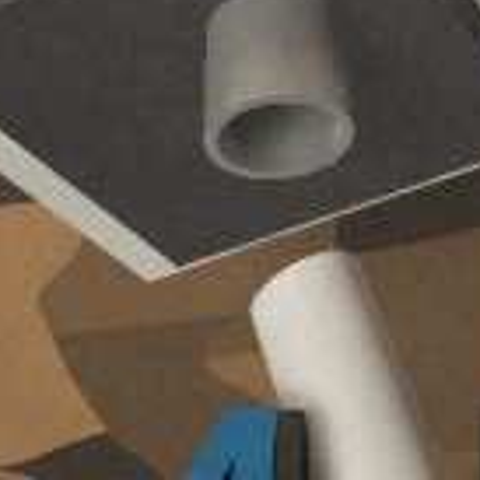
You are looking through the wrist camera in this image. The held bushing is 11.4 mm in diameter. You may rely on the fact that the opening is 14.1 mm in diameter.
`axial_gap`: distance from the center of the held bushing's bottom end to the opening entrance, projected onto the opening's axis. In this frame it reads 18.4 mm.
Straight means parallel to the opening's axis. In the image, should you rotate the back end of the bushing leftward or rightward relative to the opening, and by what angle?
Leftward, 17.8°
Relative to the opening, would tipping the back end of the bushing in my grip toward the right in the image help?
No
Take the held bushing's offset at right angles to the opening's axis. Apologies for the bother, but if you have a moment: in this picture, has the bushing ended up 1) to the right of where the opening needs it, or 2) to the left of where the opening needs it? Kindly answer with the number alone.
1
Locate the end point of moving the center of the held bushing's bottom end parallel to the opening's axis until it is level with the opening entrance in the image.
[296, 116]
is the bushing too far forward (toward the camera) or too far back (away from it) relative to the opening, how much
too far forward, 4 mm
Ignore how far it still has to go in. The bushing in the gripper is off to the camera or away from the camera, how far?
To the camera, 4 mm.
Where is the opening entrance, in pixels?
[279, 138]
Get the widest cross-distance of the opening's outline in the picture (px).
123
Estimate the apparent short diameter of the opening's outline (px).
69
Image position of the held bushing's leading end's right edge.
[358, 264]
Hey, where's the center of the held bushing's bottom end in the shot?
[305, 287]
